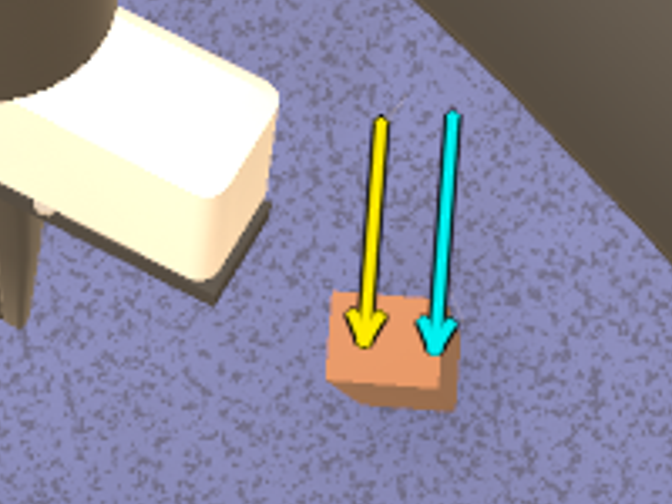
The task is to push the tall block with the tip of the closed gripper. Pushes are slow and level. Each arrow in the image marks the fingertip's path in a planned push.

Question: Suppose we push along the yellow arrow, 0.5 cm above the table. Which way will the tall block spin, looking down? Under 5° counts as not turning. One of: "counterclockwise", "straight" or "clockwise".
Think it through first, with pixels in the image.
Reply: The push goes from (381, 122) to (364, 341).
In the image, it goes mostly down.
The center of mass is at (399, 357). Projected to the push's height, it's at (409, 369).
The push's line passes left of the center of mass.
Pushing down, left of the center of mass, turns it counterclockwise.
Answer: counterclockwise
